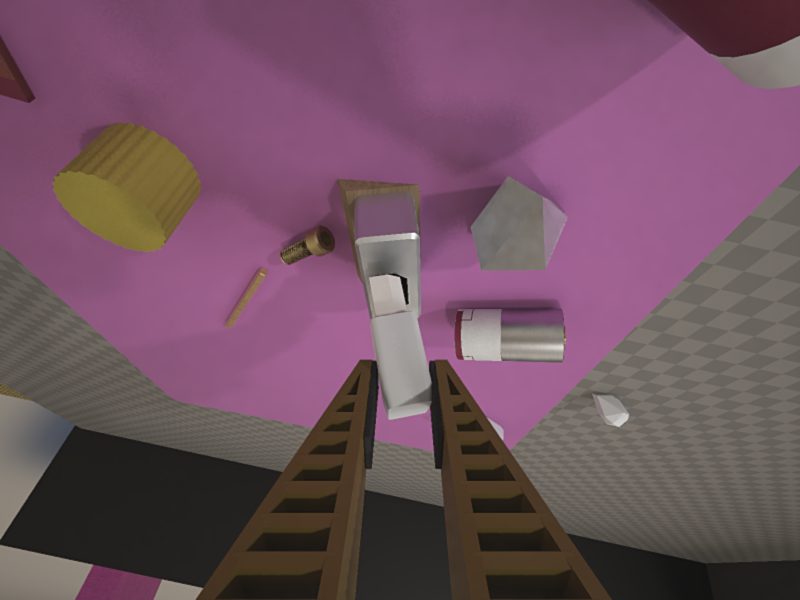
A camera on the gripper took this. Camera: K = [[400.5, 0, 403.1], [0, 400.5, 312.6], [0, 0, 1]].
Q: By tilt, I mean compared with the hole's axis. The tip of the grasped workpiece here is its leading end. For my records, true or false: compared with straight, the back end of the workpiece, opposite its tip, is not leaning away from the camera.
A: False

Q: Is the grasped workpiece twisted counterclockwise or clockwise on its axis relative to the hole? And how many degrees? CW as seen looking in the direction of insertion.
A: 3° clockwise

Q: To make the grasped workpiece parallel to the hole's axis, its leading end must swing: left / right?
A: right

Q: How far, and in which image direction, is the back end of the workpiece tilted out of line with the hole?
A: 6° to the right

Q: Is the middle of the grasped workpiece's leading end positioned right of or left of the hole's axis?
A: left

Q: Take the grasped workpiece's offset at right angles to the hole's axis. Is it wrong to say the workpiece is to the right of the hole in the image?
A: Yes

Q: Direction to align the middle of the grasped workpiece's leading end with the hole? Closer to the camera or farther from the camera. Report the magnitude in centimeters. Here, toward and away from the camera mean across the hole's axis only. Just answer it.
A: 0.89 cm farther

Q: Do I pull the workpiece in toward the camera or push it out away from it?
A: Push it out away from the camera, 8.9 mm.
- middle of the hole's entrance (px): (393,292)
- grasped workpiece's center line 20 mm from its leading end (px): (394,337)
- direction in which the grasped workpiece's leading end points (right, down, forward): [-0.19, -0.91, 0.37]
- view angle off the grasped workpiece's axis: 64°
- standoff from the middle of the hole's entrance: 0.49 cm
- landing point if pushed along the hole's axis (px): (384,279)
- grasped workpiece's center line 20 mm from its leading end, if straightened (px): (387,333)
